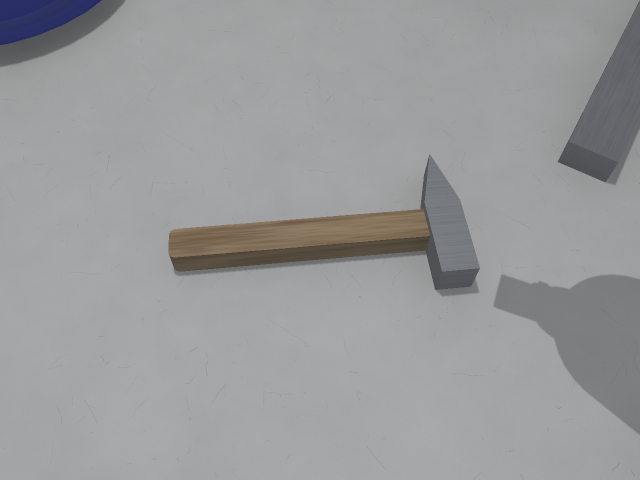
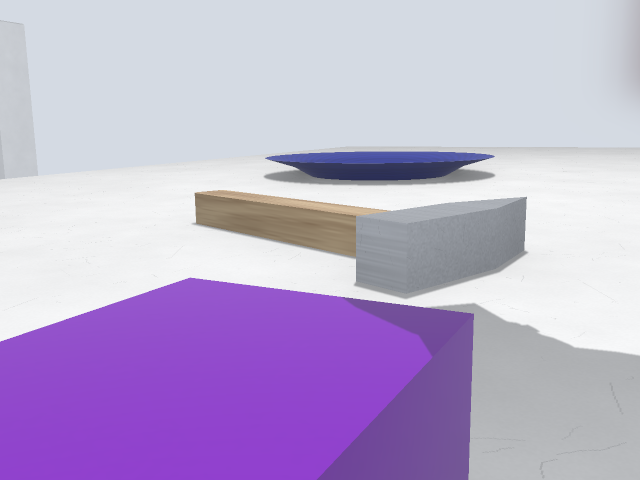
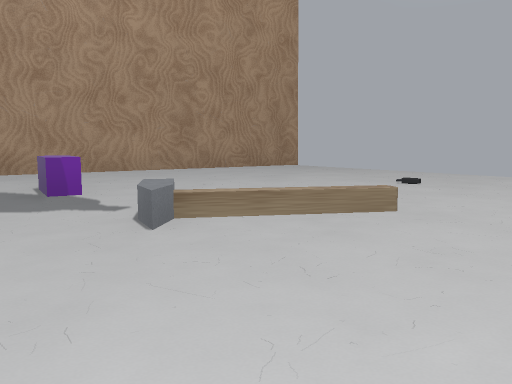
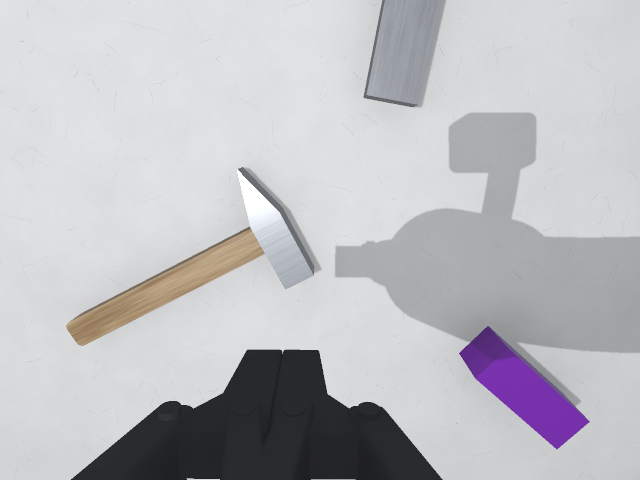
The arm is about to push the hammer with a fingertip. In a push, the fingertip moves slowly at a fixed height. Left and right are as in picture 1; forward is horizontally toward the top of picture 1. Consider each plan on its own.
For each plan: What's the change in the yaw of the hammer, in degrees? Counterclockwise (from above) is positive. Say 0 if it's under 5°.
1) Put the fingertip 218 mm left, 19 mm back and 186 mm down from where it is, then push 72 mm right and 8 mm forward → 0
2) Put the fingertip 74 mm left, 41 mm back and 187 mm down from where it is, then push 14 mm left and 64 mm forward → -33
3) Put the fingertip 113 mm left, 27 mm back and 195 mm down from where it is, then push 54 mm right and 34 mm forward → -26
